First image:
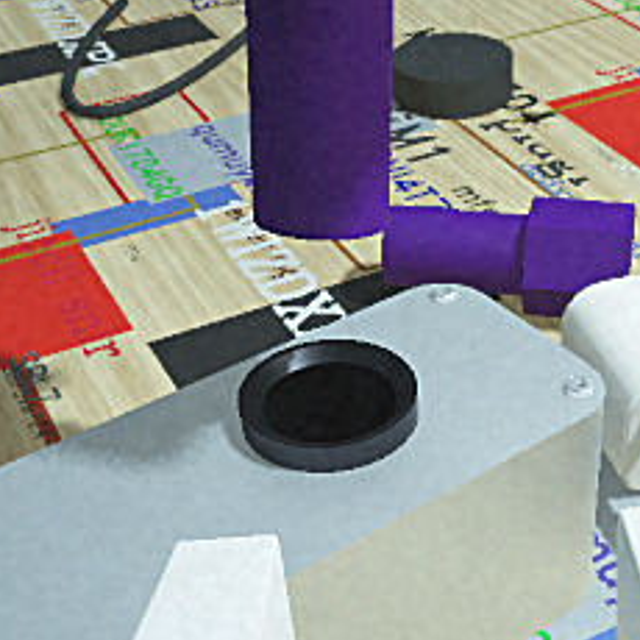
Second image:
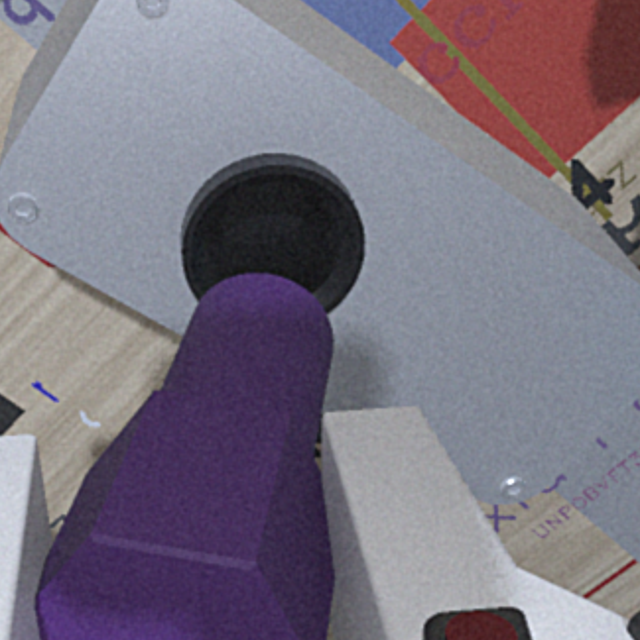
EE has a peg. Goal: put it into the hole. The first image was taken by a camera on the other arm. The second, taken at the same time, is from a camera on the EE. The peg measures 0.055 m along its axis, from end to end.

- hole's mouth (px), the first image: (327, 390)
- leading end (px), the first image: (321, 220)
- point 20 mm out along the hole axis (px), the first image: (312, 270)
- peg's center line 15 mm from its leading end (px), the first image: (320, 103)
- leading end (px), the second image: (261, 340)
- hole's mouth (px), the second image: (273, 253)
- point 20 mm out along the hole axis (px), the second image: (291, 320)
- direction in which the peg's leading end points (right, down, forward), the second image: [0.18, -0.54, 0.82]
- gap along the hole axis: 25.1 mm
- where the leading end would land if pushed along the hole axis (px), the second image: (243, 253)
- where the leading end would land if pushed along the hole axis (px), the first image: (340, 373)
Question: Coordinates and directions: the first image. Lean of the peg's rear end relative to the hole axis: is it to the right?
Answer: yes
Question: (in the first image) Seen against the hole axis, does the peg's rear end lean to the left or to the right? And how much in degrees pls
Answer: 7 deg right
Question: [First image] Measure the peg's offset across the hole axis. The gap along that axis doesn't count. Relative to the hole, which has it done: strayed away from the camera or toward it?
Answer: away
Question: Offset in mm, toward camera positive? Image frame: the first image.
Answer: -3.8 mm
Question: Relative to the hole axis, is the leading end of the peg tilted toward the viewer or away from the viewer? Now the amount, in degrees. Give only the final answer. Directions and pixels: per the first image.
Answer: 13 deg toward
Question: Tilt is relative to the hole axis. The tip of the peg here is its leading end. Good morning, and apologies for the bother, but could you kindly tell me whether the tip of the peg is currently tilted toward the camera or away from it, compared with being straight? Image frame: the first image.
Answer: Toward
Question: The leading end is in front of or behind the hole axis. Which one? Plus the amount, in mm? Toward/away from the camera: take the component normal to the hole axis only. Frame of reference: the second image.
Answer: 1.1 mm in front
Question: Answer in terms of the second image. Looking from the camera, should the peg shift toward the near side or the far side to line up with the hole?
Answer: Far side
